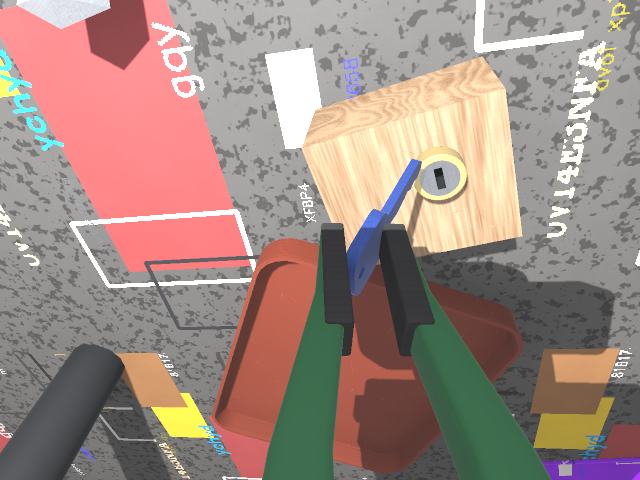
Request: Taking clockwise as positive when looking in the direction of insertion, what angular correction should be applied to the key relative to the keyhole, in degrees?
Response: -21°
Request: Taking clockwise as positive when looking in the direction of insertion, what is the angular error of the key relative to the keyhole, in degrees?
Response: 21°
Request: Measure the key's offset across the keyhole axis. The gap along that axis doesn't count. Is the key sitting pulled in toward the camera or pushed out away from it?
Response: Pulled in toward the camera, 12 mm.
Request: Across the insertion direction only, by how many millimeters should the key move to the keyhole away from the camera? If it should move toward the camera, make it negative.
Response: +12 mm
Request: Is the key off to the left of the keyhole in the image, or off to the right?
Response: It's off to the left.
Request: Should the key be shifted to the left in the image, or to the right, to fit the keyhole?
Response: It should be shifted to the right.
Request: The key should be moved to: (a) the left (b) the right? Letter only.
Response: b
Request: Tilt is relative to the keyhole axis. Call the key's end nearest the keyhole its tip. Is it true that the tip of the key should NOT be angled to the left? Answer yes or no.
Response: no
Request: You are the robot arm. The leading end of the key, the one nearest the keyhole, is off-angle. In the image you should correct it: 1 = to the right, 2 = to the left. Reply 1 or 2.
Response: 2
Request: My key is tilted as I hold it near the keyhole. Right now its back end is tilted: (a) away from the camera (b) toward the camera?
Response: a
